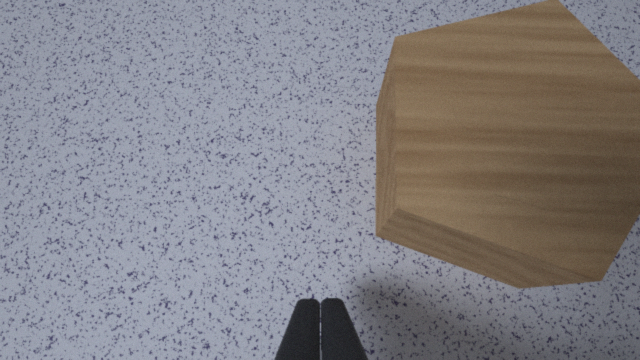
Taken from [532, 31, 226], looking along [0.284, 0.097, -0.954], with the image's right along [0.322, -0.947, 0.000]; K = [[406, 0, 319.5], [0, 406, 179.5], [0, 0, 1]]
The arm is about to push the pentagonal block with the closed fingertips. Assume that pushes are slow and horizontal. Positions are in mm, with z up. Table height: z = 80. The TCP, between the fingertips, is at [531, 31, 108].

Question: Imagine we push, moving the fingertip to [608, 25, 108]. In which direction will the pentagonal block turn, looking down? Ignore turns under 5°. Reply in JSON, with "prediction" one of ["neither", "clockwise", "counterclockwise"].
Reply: {"prediction": "clockwise"}

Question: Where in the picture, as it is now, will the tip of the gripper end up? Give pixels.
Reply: [413, 85]

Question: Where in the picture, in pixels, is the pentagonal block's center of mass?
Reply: [494, 150]

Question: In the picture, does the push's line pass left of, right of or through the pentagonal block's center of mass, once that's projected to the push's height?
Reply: Left of it
